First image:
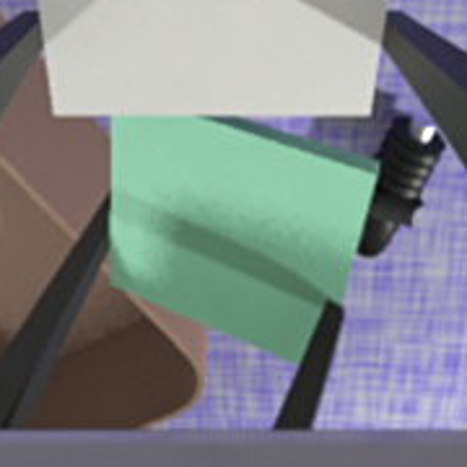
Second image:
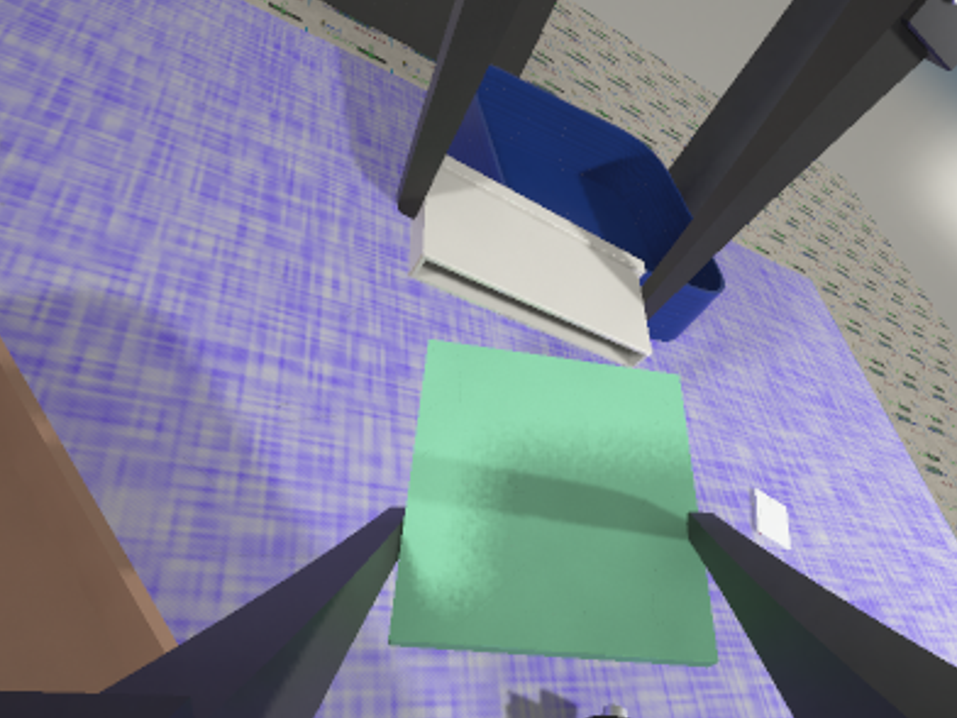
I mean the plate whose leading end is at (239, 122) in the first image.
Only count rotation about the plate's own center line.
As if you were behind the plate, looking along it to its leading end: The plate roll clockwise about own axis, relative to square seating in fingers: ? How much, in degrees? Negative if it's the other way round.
11
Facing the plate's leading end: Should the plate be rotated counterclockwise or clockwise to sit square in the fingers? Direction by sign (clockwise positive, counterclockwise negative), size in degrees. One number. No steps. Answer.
11
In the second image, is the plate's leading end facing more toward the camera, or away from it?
Away
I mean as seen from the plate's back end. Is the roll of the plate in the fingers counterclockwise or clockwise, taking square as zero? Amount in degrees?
11° clockwise
